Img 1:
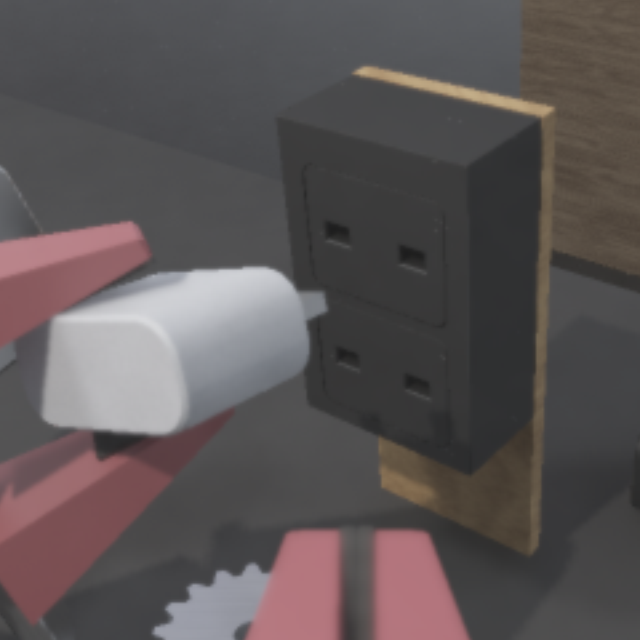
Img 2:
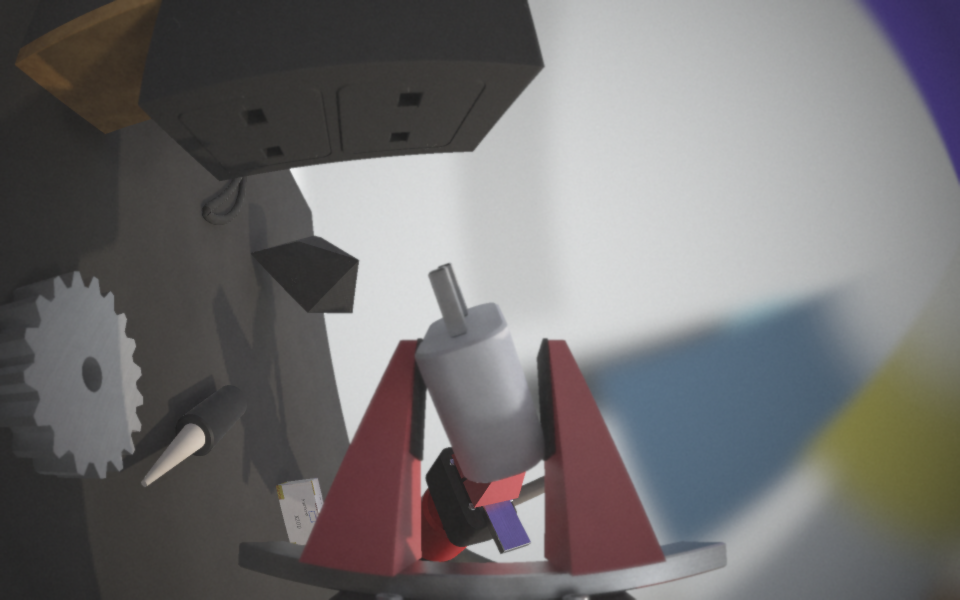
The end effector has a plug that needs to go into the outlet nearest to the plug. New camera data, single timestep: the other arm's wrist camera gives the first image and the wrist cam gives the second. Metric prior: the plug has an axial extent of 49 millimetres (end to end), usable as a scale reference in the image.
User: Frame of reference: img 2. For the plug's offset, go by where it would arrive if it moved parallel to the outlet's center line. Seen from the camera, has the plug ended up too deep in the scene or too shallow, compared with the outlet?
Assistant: Too deep
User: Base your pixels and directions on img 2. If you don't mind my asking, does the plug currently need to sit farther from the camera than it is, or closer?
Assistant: closer
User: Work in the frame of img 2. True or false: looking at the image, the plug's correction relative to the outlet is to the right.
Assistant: False
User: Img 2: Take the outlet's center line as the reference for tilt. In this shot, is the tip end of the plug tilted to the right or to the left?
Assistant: It's tilted to the left.
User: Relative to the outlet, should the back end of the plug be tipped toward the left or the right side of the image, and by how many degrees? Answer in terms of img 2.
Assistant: Toward the left side, 11 degrees
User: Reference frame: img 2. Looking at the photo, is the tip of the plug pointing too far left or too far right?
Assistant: It's pointing too far left.
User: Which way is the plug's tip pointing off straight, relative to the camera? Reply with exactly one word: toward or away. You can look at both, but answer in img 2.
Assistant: toward
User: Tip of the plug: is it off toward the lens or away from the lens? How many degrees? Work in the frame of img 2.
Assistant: Toward the lens, 4°
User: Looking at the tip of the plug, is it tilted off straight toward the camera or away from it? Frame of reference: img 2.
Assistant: Toward
